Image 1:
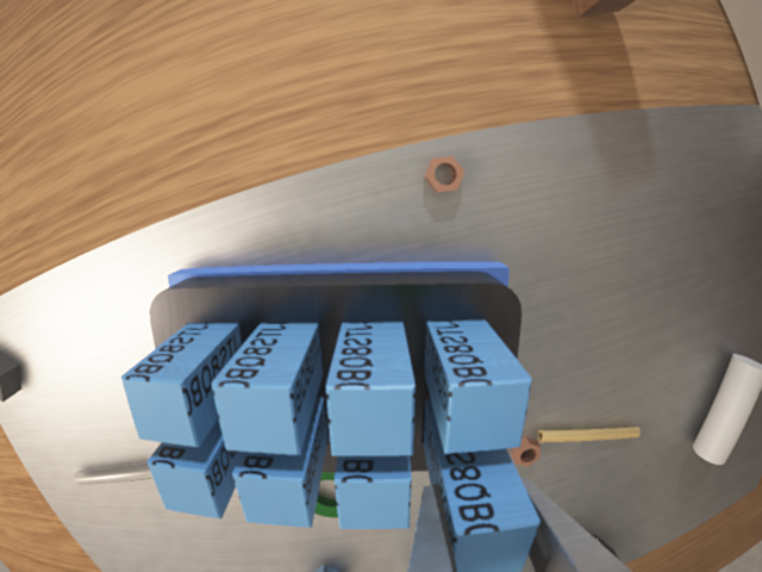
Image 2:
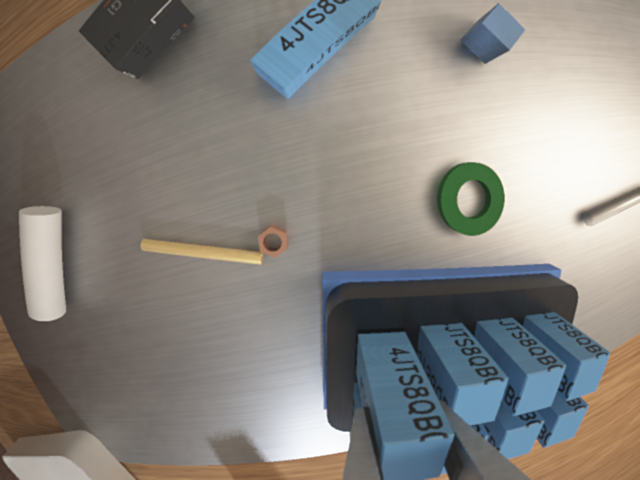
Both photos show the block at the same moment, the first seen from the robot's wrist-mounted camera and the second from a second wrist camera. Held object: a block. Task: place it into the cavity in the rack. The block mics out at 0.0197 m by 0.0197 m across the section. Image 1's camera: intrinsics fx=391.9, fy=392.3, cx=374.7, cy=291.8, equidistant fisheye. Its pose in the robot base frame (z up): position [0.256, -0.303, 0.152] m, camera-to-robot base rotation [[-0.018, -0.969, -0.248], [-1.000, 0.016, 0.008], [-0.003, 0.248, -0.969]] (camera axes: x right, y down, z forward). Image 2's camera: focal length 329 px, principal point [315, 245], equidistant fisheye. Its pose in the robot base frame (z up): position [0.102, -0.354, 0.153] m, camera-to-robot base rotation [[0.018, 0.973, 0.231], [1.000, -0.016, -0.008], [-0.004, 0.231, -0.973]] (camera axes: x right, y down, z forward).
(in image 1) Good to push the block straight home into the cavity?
Yes. It's lined up and straight, so slide it straight in.
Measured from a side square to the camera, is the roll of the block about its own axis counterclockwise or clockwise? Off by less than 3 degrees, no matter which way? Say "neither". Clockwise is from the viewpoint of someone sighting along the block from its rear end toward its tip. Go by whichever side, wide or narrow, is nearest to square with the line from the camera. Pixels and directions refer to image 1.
clockwise
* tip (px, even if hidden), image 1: [451, 421]
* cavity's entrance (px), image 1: [450, 419]
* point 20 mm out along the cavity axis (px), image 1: [460, 452]
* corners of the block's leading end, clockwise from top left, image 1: [427, 400], [479, 397], [474, 439], [424, 442]
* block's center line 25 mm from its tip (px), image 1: [465, 464]
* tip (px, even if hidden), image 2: [380, 352]
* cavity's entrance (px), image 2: [379, 349]
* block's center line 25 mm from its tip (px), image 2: [391, 388]
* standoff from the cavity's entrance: 1.9 mm
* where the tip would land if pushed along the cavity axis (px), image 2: [379, 350]
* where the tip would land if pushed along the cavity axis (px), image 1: [450, 418]
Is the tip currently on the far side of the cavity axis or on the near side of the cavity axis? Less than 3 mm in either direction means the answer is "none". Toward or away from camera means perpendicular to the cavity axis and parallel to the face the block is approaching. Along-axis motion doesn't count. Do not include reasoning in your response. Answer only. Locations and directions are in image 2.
none
